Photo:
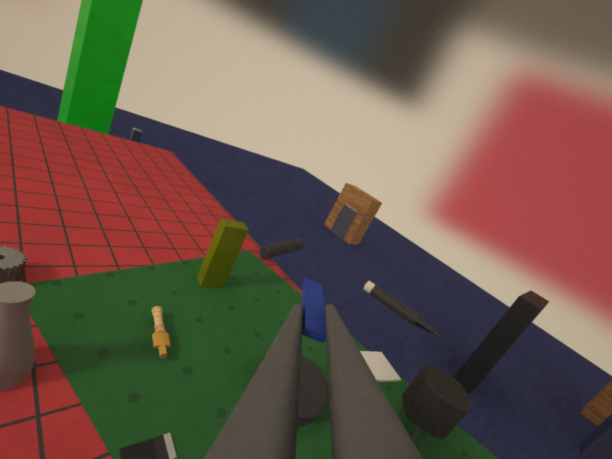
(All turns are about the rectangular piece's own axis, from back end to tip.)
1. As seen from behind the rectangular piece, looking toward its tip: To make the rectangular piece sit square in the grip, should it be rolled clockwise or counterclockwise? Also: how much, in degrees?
counterclockwise, 26°
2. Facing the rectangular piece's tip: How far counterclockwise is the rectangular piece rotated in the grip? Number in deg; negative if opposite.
26
